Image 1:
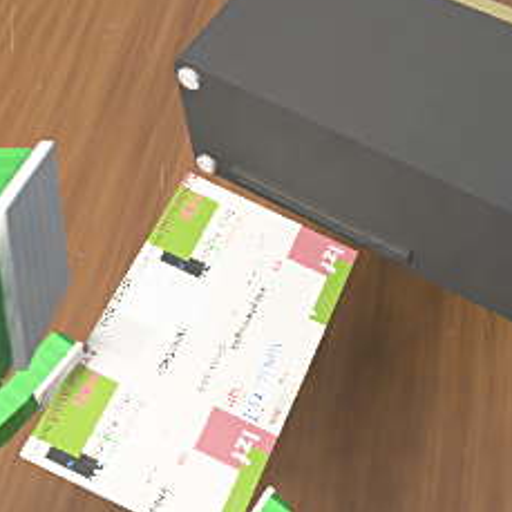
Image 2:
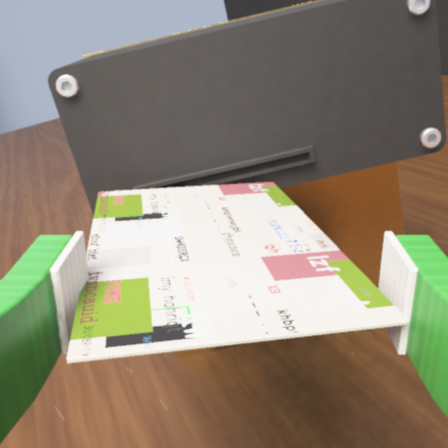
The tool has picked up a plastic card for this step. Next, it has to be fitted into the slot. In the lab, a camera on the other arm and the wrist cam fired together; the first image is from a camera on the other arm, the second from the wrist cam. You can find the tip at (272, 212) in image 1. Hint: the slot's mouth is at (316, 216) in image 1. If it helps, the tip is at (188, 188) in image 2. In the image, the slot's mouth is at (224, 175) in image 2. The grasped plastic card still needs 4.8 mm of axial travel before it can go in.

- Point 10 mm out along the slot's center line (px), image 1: (298, 243)
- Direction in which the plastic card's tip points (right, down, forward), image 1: [0.36, -0.73, 0.58]
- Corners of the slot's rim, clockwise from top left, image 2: (139, 191), (309, 151), (310, 158), (141, 198)
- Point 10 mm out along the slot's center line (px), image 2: (226, 184)
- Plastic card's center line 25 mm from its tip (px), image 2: (198, 214)
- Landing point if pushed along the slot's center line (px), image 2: (188, 183)
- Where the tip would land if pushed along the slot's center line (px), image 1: (281, 199)
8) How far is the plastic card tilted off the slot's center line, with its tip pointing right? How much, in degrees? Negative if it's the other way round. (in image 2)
-8
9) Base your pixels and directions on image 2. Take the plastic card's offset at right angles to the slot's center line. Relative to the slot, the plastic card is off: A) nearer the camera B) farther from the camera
B
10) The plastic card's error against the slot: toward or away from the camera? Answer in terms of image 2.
Away
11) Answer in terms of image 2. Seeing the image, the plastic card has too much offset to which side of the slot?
The left
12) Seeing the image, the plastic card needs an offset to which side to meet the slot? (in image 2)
The right
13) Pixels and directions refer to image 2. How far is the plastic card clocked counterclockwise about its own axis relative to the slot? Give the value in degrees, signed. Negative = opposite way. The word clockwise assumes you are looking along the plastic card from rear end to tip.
-13
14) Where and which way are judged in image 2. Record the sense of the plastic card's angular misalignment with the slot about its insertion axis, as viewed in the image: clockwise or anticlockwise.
clockwise
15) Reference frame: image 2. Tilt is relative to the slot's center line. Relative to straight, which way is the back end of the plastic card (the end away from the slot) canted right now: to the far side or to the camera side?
Camera side
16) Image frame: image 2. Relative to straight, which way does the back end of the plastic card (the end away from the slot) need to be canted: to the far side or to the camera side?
Far side
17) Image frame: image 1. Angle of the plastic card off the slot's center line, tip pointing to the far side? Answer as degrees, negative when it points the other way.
3
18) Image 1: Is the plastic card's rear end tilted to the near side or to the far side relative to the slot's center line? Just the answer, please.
Near side
